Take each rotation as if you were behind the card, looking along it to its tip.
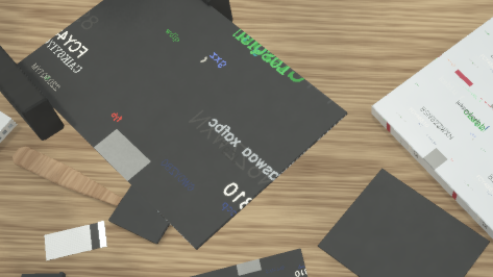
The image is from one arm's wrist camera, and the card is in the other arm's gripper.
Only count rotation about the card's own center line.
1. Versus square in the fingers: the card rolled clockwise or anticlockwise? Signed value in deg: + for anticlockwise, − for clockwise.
-6
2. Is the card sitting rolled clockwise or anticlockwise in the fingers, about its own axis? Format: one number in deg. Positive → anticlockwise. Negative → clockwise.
-6
